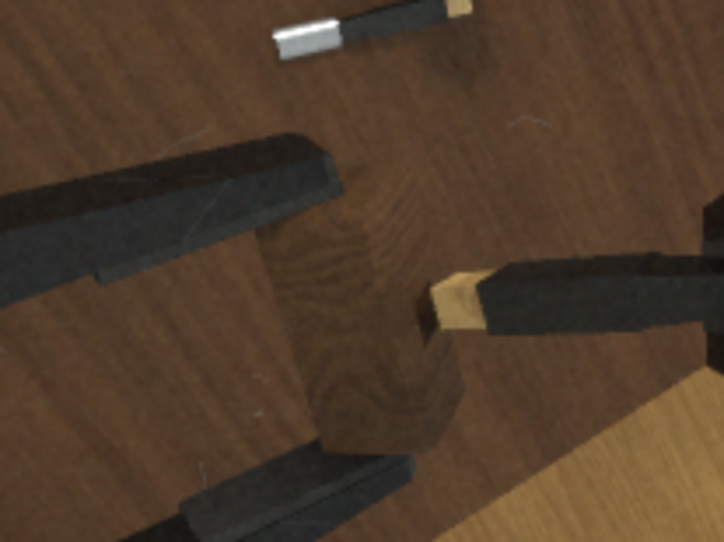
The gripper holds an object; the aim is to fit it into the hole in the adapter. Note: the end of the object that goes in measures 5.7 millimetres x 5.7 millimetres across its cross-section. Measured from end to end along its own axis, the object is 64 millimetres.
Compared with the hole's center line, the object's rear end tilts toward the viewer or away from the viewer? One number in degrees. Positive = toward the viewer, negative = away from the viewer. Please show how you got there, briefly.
If it were straight, the object would be seen about 69° from end-on
It's seen about 50° from end-on
Its rear end leans 69 - 50 = 19° toward the viewer, so its tip points away from the viewer
Answer: 19

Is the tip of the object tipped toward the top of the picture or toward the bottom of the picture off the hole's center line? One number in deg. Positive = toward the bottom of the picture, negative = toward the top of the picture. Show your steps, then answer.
Tip at (448, 301)
30 mm back along its center line: (646, 291)
If it were straight, that would be at (677, 296)
The difference has a component of 4.8 px toward the top of the picture
At about 8.33 px/mm, that's 4.8 / 8.33 = 0.6 mm
Its rear end leans asin(0.6 / 30) = 1° that way, so its tip points toward the bottom of the picture
Answer: 1
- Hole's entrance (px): (427, 314)
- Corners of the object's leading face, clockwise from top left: (429, 288), (455, 273), (466, 313), (440, 329)
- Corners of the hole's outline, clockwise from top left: (430, 280), (440, 322), (425, 348), (414, 306)
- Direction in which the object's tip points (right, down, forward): [-0.84, 0.04, 0.54]
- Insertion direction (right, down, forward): [-0.97, 0.02, 0.23]
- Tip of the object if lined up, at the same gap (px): (450, 314)
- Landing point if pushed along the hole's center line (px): (425, 301)
